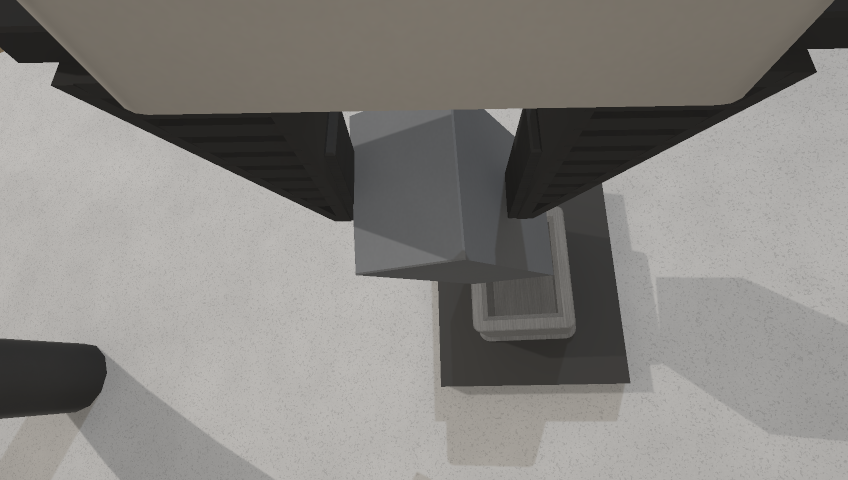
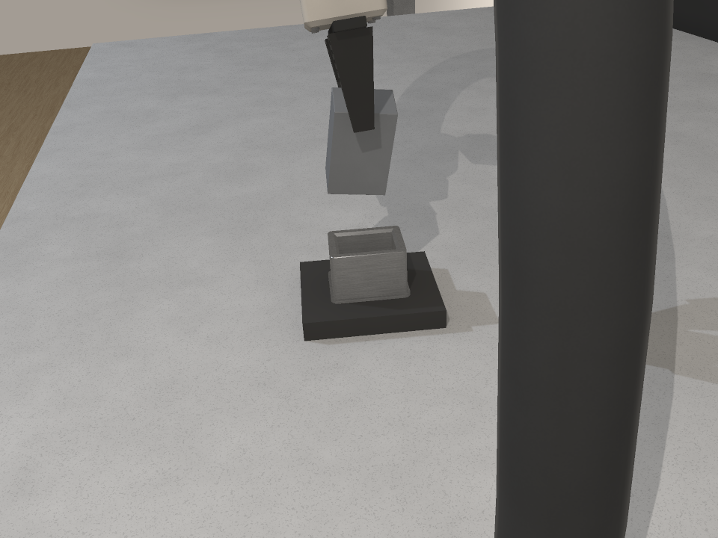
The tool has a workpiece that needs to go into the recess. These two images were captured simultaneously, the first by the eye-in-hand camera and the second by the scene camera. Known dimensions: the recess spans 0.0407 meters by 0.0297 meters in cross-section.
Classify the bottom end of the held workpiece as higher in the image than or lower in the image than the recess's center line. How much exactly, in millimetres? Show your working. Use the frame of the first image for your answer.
Lower end at (506, 223), recess at (518, 267)
Gap along the axis ≈ 46.8 mm
Pushed straight in, it lands at (515, 255)
Its miss has a component of 12.6 px up in the image
Scale that way ≈ 2.21 px/mm
Offset = 12.6 / 2.21 = 5.7 mm
Answer: higher, 5.7 mm
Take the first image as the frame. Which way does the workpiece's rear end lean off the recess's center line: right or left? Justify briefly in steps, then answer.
Lower end at (506, 223)
50 mm back along its center line: (434, 193)
If it were straight, that would be at (488, 160)
The difference has a component of 57.1 px left
At about 4.01 px/mm, that's 57.1 / 4.01 = 14.2 mm
Its rear end leans asin(14.2 / 50) = 16° that way, so its lower end points right
Answer: left
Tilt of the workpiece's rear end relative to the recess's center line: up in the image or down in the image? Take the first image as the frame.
down
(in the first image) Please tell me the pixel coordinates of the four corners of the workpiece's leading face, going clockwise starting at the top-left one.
(465, 177), (540, 159), (553, 275), (474, 284)
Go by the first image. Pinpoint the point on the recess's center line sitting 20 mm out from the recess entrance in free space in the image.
(515, 257)
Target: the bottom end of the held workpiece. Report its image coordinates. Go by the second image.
(354, 181)
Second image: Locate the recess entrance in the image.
(366, 240)
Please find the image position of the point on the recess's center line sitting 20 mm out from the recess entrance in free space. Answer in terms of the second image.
(364, 215)
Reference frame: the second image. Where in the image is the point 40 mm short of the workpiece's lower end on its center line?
(360, 133)
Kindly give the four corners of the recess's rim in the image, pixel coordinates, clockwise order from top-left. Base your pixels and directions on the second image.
(336, 234), (391, 229), (396, 247), (339, 252)
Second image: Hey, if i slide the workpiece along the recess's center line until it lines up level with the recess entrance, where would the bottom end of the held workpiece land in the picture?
(358, 242)
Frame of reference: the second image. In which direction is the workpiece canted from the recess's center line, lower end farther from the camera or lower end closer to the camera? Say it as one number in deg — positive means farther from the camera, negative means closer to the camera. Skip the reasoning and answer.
+16
